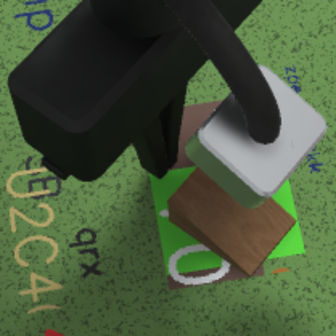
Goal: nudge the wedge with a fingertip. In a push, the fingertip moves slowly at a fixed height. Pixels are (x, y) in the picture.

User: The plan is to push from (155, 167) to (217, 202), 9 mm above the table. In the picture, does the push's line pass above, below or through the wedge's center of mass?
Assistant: Through it

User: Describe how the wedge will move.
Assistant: It slides along with almost no turn.
